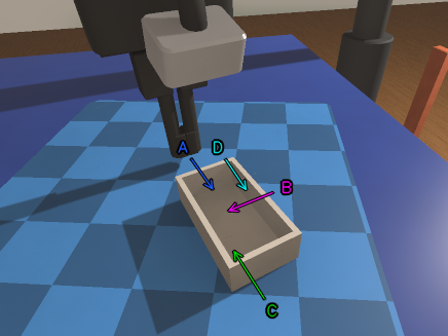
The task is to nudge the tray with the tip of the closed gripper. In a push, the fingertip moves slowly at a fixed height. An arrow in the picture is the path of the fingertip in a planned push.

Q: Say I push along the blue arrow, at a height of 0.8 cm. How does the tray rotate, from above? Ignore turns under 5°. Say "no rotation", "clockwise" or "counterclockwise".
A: no rotation
